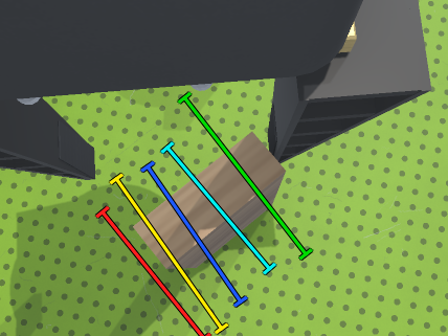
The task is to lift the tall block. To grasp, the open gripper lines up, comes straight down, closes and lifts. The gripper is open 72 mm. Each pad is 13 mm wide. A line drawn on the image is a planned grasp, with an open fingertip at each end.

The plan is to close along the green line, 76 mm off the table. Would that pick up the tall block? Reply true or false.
true
